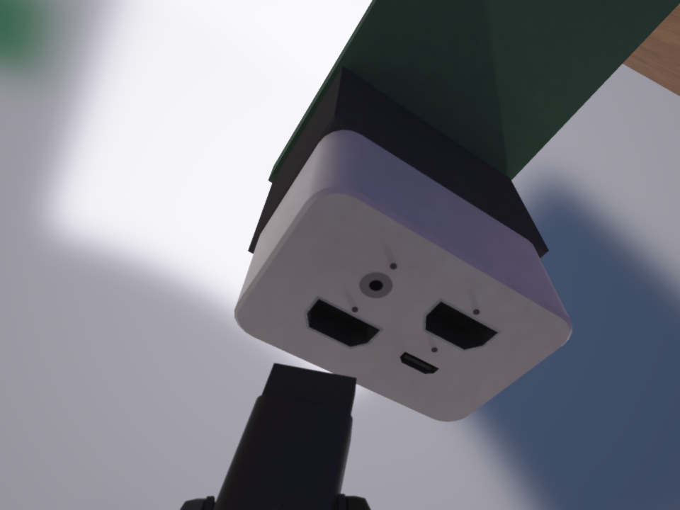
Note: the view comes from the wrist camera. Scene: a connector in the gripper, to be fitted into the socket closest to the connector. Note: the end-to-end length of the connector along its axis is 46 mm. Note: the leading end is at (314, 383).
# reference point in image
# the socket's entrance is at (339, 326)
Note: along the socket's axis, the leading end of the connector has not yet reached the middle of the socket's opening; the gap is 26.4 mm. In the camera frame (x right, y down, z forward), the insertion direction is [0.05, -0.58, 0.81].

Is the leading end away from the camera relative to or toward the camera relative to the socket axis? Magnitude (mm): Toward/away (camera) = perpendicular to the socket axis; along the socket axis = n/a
3.5 mm toward
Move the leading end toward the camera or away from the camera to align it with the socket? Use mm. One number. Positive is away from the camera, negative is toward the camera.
3.5
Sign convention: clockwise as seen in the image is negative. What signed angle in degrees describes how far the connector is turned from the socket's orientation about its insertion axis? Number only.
30
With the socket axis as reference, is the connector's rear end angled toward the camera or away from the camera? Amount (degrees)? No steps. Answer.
2° away
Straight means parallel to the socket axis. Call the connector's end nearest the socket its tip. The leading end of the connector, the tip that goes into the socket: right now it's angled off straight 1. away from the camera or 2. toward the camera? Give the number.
2
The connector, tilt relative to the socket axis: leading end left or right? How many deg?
8° right
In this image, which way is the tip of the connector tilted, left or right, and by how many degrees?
Right, 8 degrees
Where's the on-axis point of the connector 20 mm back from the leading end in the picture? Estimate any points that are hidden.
(295, 450)
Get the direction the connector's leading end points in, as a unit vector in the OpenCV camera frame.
[0.19, -0.59, 0.78]
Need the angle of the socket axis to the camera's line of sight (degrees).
44
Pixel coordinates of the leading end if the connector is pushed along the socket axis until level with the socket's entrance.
(322, 316)
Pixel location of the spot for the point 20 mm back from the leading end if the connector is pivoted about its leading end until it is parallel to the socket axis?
(307, 450)
